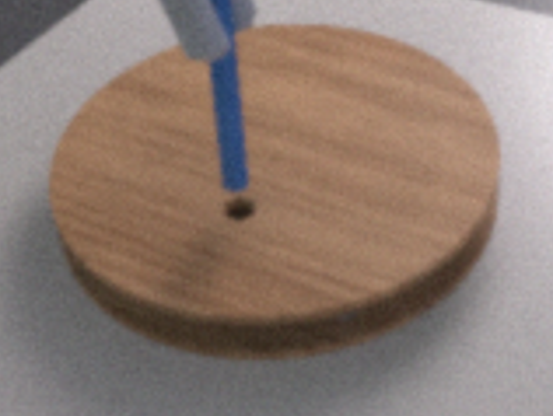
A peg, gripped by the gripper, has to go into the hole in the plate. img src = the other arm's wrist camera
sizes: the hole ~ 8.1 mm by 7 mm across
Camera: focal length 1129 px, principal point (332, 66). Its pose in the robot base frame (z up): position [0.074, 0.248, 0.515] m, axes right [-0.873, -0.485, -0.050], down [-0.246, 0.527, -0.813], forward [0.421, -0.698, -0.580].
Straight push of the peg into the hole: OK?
Not yet. Twist the peg 6° clockwise, as seen from its rear end. Then slide it straight in.
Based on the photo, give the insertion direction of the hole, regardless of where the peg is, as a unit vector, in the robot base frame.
[0.00, 0.00, -1.00]
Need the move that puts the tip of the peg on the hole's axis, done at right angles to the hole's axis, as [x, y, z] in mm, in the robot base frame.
[0.1, 0.0, 0.0]
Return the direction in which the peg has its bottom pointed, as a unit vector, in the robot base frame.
[0.00, 0.03, -1.00]
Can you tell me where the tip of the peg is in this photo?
(236, 184)
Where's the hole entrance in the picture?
(238, 208)
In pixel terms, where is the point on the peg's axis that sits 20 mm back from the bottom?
(228, 116)
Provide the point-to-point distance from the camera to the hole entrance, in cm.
27.2 cm
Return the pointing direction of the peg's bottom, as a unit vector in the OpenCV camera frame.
[0.03, 0.83, 0.56]
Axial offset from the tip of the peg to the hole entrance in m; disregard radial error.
0.0076 m
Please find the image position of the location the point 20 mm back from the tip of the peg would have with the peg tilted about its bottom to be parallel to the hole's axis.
(227, 117)
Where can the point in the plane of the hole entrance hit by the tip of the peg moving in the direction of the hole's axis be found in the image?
(239, 208)
